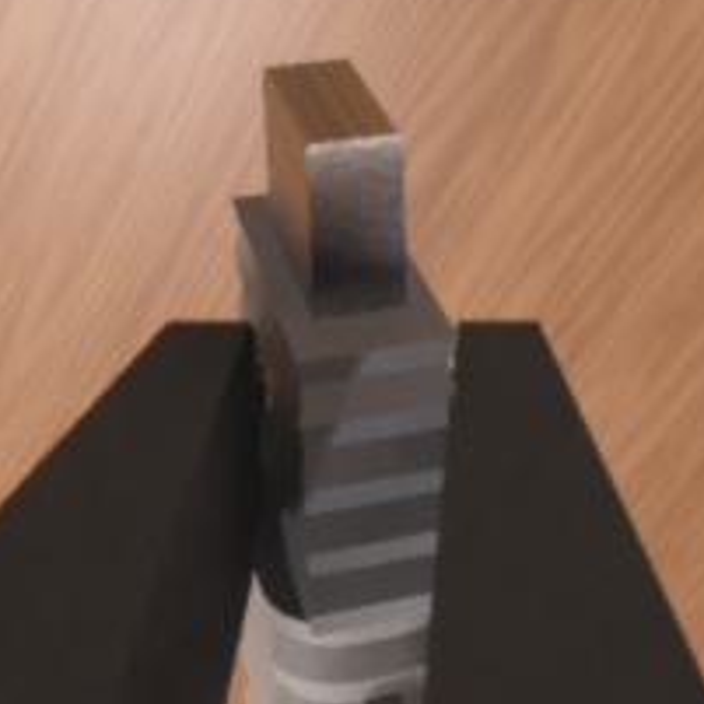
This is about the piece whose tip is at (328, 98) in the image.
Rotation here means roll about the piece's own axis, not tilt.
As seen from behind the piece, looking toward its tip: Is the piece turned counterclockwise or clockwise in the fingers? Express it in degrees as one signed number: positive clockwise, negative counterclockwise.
18.2
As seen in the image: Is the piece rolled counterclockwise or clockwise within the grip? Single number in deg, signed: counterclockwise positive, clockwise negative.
18.2
